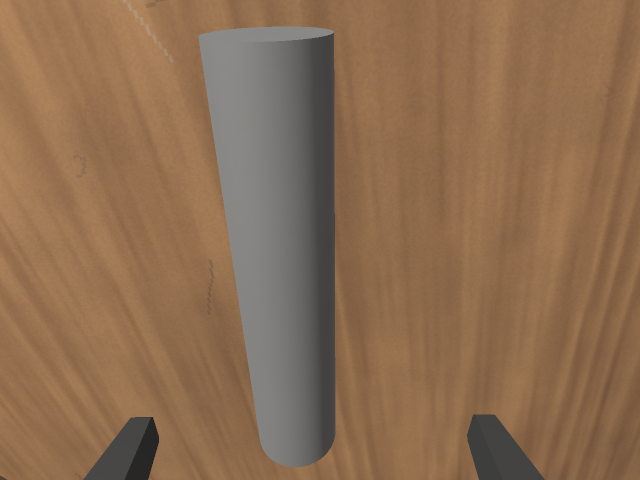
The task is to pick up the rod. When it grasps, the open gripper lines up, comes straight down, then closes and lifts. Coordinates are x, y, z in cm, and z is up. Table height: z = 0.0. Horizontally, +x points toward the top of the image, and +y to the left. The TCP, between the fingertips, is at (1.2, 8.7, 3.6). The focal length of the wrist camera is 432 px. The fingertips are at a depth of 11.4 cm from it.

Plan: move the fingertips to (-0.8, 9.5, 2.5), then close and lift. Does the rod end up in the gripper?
No

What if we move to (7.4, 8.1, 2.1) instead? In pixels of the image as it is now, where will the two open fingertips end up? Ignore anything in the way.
(148, 186) and (527, 186)

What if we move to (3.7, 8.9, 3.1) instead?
(135, 345) and (475, 343)
